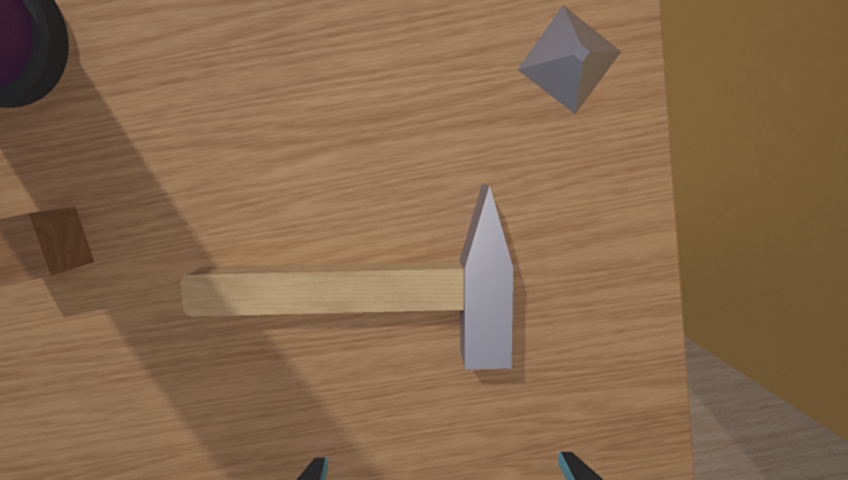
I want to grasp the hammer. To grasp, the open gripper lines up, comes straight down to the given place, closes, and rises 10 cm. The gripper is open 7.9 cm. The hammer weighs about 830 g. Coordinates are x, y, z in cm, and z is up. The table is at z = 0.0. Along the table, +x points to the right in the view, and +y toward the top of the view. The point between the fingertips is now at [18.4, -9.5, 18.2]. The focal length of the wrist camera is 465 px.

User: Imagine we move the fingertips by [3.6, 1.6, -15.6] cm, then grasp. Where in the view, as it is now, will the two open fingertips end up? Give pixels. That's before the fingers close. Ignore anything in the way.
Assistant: [422, 290] and [540, 289]

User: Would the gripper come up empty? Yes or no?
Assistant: No

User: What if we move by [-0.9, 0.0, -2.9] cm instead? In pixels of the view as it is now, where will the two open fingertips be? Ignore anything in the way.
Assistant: [318, 417] and [514, 412]
